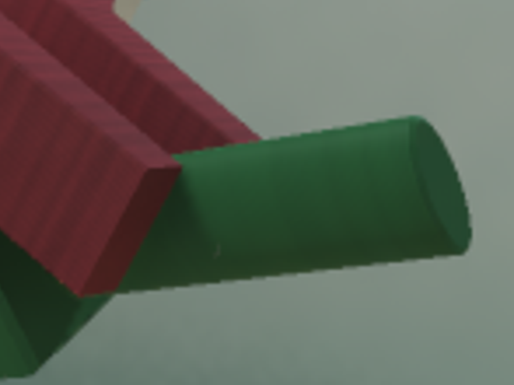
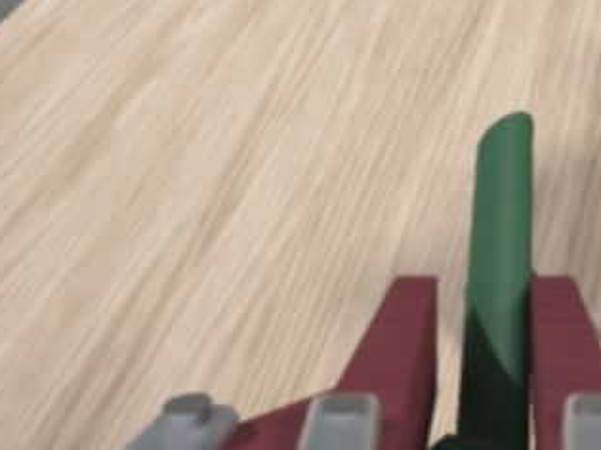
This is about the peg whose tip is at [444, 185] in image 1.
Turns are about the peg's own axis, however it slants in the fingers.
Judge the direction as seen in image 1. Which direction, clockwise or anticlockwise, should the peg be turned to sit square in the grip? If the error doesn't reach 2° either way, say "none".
clockwise

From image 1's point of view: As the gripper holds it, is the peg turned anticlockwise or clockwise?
anticlockwise

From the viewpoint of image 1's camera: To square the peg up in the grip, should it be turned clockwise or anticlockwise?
clockwise

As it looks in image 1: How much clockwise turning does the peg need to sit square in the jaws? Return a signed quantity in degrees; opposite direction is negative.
27
